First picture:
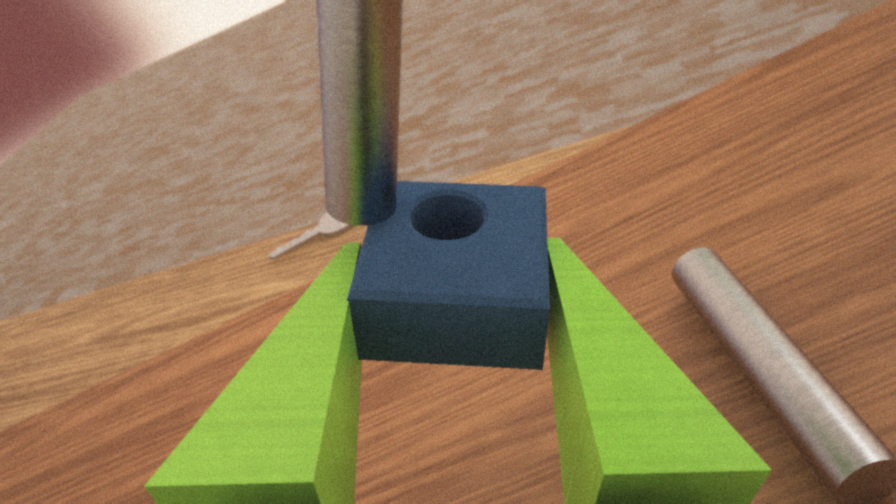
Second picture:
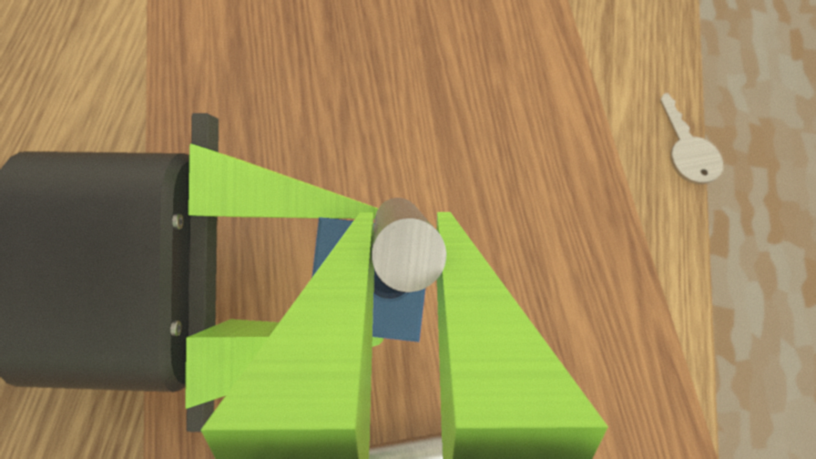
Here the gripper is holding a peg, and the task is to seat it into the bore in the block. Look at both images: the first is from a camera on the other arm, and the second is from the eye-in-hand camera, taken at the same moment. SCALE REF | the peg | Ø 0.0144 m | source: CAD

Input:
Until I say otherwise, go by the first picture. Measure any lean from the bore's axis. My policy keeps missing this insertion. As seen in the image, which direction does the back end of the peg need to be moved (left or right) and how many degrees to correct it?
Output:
Left, 5 degrees
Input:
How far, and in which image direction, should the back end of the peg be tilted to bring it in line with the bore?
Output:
5° to the left
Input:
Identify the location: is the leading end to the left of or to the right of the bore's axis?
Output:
left
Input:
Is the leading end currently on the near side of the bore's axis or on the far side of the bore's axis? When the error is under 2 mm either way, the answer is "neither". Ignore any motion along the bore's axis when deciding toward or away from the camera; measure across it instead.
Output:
far side
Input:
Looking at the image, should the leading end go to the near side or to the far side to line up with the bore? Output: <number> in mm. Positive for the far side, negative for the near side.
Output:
-3.8
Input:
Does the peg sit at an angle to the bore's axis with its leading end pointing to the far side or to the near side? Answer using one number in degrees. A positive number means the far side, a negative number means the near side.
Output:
-2
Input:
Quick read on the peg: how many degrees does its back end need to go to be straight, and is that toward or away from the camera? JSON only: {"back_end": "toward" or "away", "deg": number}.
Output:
{"back_end": "toward", "deg": 2}
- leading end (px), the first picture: [361, 204]
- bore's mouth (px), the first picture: [447, 213]
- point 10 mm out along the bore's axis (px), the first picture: [446, 172]
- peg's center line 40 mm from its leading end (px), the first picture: [359, 10]
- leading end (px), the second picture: [397, 220]
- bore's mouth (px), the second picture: [389, 275]
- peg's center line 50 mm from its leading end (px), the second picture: [403, 239]
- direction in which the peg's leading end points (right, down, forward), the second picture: [-0.06, -0.10, 0.99]
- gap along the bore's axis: 0.8 mm
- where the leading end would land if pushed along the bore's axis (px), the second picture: [397, 220]
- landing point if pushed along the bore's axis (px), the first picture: [361, 208]
